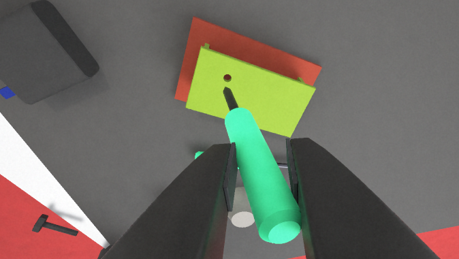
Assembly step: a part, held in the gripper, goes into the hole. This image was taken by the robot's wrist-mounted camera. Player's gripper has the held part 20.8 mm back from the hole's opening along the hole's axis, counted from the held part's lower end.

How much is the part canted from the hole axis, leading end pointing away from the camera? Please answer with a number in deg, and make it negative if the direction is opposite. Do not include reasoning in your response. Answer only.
1.2

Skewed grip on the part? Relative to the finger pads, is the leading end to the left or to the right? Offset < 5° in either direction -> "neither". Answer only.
Left

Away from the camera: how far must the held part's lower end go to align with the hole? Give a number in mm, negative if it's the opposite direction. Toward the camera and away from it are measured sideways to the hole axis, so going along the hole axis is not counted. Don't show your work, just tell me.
2.7

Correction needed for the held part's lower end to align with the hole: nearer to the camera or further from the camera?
Further

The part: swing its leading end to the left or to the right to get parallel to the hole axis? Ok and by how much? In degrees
Right, 8.1°

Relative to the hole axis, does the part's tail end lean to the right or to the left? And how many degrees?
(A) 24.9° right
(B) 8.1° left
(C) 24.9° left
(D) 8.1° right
D
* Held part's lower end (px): [225, 87]
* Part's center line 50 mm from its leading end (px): [243, 132]
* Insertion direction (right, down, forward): [-0.12, -0.58, 0.80]
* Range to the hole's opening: 17.3 cm
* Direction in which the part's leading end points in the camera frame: [-0.26, -0.56, 0.79]
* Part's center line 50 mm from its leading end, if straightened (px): [226, 136]
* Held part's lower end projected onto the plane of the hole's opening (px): [225, 73]
